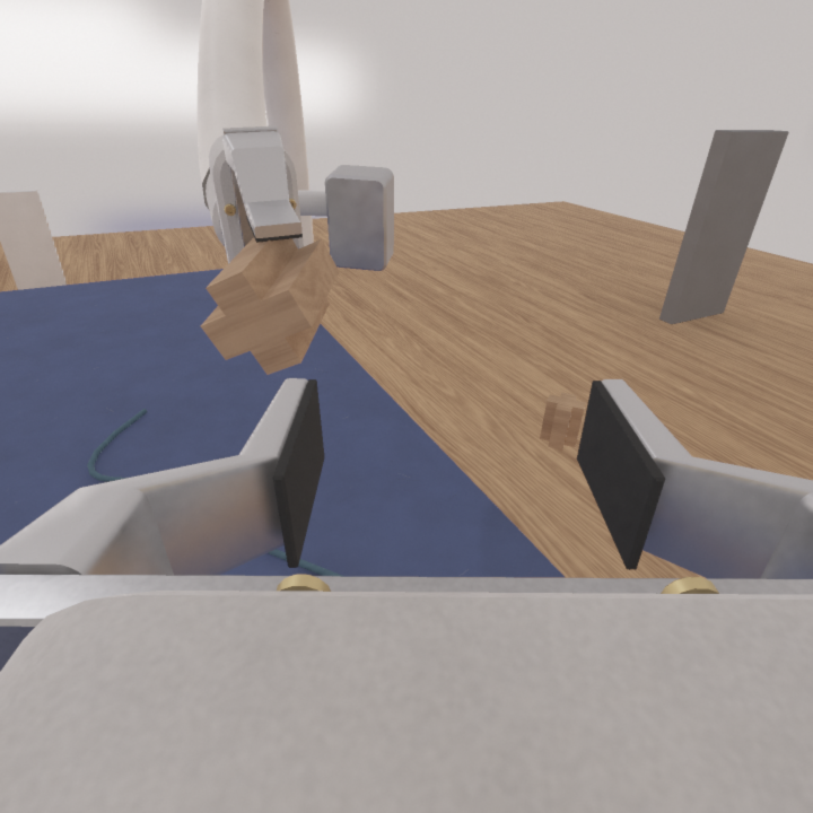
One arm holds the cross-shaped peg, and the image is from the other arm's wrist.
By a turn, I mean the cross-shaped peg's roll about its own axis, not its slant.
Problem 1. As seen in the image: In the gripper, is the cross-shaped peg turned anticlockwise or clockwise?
anticlockwise
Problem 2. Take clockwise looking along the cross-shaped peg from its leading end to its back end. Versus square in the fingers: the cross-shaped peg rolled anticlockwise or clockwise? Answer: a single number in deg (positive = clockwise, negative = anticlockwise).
-26
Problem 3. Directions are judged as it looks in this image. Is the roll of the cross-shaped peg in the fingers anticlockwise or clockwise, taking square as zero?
anticlockwise
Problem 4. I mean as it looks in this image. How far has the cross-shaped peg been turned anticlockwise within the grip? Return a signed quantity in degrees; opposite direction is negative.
+26
